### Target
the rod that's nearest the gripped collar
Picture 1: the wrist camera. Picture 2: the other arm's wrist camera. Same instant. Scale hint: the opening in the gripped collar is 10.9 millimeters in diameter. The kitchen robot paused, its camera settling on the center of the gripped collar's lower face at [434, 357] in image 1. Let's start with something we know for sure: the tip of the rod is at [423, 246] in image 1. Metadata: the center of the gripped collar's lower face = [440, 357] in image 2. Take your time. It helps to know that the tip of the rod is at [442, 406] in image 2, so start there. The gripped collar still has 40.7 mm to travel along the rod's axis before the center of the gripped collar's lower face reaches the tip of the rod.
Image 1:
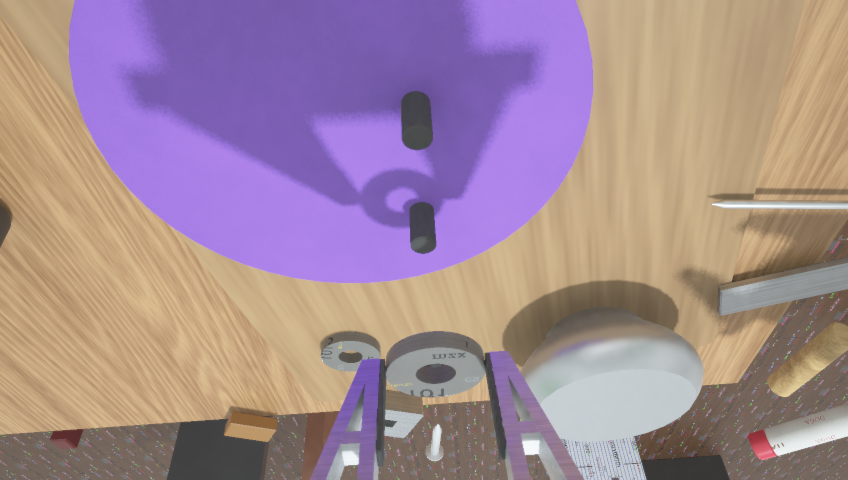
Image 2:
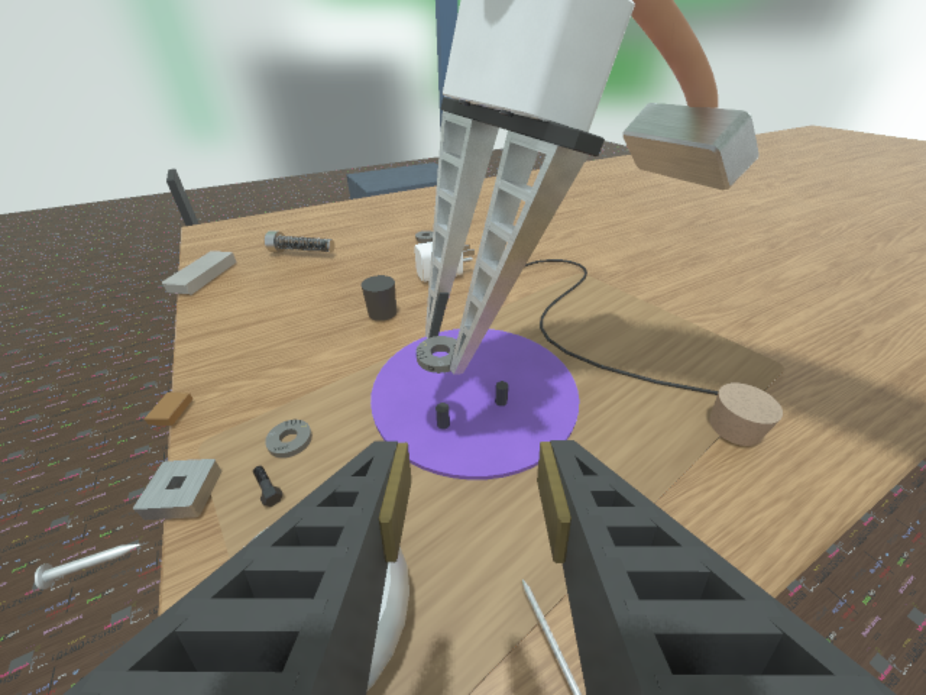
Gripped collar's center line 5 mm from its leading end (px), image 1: [435, 373]
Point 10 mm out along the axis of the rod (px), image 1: [424, 270]
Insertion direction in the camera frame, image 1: [-0.04, -0.74, 0.67]
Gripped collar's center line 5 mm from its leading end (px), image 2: [440, 350]
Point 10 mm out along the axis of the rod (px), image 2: [441, 395]
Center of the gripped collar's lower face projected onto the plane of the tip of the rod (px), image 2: [443, 408]
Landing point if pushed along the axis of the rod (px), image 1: [428, 246]
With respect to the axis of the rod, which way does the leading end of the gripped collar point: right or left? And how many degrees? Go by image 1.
0.0°
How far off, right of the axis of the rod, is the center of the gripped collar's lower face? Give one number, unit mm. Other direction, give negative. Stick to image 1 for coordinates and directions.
1.5
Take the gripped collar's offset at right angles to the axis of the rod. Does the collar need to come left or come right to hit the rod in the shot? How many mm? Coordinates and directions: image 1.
Left, 1.5 mm
